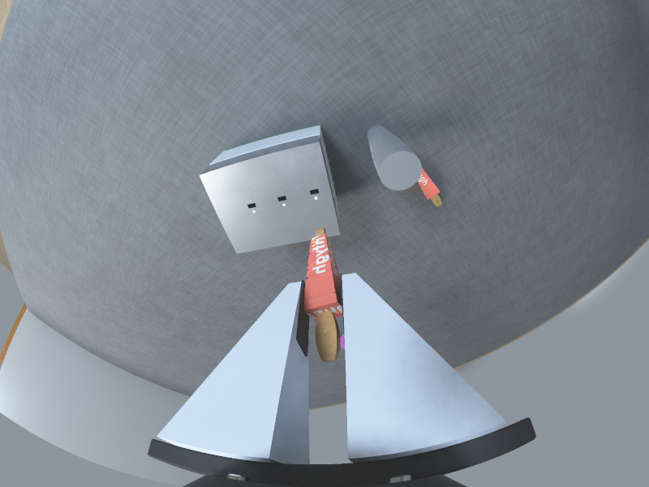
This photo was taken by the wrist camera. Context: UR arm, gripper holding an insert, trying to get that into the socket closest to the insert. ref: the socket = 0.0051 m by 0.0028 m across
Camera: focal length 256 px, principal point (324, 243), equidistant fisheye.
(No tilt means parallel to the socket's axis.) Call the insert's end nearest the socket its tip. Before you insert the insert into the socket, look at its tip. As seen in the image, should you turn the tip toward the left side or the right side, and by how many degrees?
The right side, 3 degrees
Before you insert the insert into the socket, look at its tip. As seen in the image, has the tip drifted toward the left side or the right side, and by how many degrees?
The left side, 3 degrees
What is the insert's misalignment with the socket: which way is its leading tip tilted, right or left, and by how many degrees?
Left, 3 degrees
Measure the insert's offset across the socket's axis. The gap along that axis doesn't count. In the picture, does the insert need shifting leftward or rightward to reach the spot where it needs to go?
It needs shifting leftward.
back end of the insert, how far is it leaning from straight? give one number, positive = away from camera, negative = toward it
+12°
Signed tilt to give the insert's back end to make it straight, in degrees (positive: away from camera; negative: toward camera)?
-12°
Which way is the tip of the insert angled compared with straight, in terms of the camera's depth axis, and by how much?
Toward the camera, 12°
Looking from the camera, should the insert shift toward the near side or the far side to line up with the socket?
Far side
